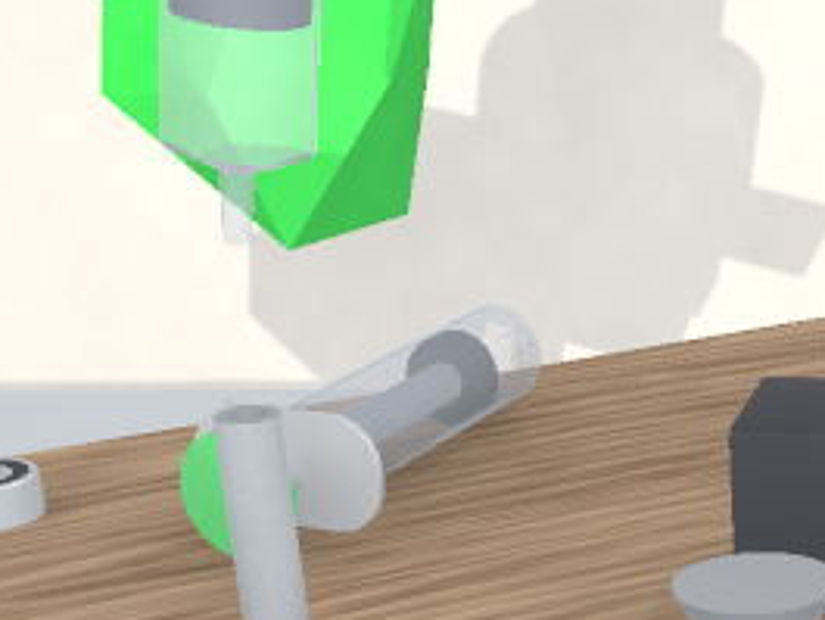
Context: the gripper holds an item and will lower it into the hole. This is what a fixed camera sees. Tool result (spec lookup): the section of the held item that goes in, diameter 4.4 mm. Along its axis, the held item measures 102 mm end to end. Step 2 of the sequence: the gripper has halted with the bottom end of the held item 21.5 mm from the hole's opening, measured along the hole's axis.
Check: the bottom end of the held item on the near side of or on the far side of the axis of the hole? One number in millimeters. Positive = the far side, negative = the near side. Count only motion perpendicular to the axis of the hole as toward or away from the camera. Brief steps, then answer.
Tip at [236, 241], hole at [246, 414]
Gap along the axis ≈ 21.5 mm
Pushed straight in, it lands at [259, 408]
Its miss has a component of 4.8 px to the far side
Scale that way ≈ 2.2 px/mm
Offset = 4.8 / 2.2 = 2.2 mm
Answer: 2.2

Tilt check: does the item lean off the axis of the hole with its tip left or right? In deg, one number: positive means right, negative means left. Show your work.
Tip at [236, 241]
20 mm back along its center line: [239, 77]
If it were straight, that would be at [213, 75]
The difference has a component of 25.4 px right
At about 8.36 px/mm, that's 25.4 / 8.36 = 3.0 mm
Its back end leans asin(3.0 / 20) = 9° that way, so its tip points left
Answer: -9

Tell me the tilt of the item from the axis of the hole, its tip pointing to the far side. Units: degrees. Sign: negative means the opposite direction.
4

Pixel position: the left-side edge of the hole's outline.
[227, 416]

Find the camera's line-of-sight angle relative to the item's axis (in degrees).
74 degrees
